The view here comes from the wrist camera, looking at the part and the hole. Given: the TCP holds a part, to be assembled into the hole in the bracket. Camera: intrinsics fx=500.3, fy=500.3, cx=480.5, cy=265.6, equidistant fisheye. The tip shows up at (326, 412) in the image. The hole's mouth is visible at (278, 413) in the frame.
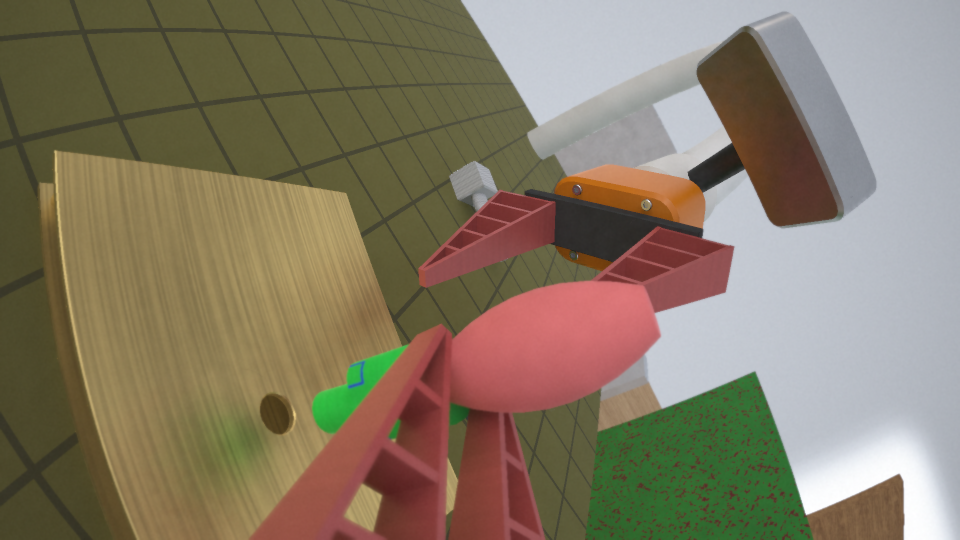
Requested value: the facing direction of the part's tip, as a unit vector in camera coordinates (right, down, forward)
[-0.87, 0.35, 0.34]

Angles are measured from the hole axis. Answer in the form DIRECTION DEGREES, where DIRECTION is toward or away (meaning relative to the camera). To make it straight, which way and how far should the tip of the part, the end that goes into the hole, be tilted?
away 3.7

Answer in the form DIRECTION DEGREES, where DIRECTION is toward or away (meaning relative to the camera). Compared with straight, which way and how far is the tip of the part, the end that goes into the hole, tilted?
toward 3.7

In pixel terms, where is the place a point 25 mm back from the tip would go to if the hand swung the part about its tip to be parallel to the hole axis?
(401, 384)

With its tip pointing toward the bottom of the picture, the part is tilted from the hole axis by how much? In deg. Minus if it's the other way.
-4.2

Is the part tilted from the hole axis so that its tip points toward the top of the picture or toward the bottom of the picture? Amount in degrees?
Up, 4.2°

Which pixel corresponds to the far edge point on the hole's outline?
(292, 408)

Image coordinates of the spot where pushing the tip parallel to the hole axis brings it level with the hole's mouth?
(292, 425)

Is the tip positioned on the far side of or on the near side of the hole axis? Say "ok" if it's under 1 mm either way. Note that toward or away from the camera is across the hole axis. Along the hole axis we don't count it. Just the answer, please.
Far side

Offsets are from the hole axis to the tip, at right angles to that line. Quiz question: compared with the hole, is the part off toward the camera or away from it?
Away from it
